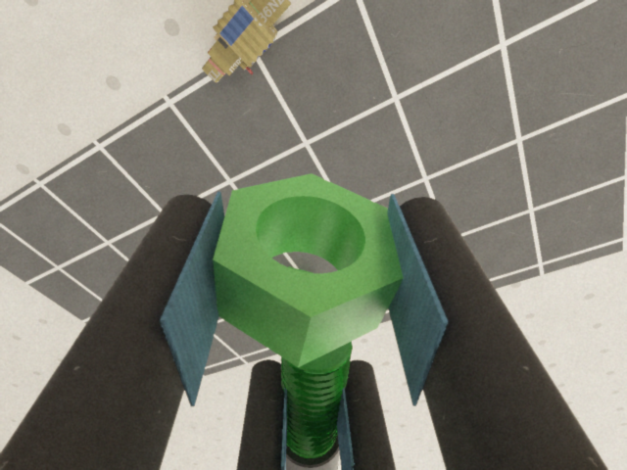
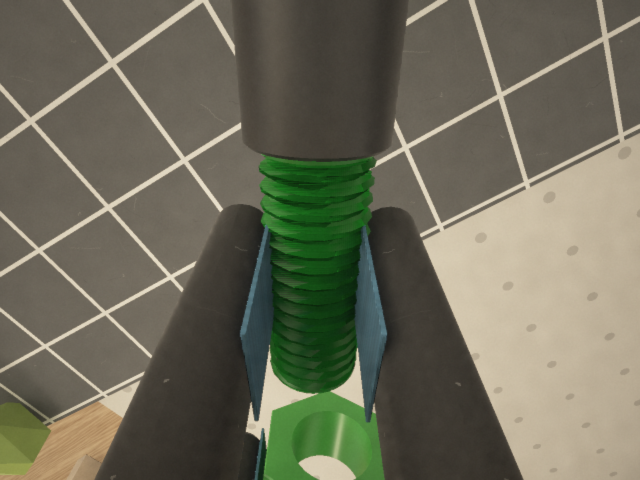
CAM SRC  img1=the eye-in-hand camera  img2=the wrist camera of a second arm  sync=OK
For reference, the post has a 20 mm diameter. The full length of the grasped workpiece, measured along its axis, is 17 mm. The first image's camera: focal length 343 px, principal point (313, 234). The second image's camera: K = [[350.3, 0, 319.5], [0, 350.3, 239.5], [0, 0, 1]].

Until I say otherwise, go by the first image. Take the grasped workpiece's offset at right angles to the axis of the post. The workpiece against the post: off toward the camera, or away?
toward the camera
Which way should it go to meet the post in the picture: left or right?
Right
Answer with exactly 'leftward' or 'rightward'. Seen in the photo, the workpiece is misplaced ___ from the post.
leftward
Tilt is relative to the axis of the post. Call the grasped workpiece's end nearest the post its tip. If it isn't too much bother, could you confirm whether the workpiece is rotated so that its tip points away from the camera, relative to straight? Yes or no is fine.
Yes
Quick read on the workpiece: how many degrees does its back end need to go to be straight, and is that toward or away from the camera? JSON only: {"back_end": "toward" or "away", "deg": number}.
{"back_end": "away", "deg": 9}
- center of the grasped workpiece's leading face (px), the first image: (300, 286)
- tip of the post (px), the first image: (316, 339)
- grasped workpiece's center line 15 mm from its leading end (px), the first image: (310, 238)
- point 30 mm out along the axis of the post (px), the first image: (323, 253)
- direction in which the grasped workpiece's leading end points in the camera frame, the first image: [-0.14, 0.71, 0.69]
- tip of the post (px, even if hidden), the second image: (313, 359)
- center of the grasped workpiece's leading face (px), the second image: (331, 443)
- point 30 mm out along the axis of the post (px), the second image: (312, 438)
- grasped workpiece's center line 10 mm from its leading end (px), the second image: (326, 471)
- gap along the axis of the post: 2.45 cm
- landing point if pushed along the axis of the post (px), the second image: (335, 376)
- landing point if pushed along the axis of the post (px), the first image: (298, 354)
